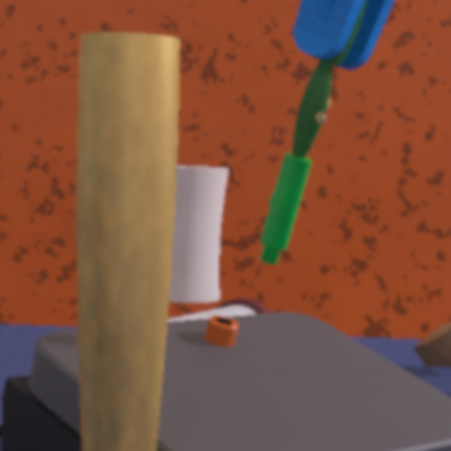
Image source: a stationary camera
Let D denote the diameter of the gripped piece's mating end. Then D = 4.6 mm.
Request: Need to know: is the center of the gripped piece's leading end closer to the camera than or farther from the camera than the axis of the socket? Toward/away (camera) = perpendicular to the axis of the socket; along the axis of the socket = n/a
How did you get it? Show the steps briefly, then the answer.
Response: Tip at (268, 262), socket at (223, 321)
Gap along the axis ≈ 20.3 mm
Pushed straight in, it lands at (249, 333)
Its miss has a component of 5.4 px closer to the camera
Scale that way ≈ 1.3 px/mm
Offset = 5.4 / 1.3 = 4.2 mm
So: Closer
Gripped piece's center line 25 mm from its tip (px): (295, 169)
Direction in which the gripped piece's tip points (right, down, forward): [-0.26, 0.91, 0.33]
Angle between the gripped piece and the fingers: 8°
